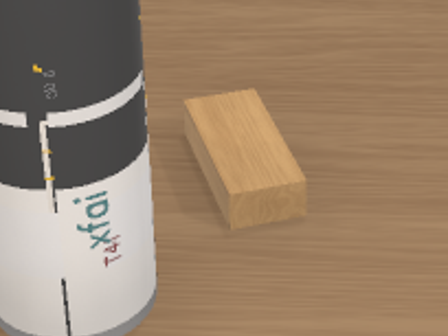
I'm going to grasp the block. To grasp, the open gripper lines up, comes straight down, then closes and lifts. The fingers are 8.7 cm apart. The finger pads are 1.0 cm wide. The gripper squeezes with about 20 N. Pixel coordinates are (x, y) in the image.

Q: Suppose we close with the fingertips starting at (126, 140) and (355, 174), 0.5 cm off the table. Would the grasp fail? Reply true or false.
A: false
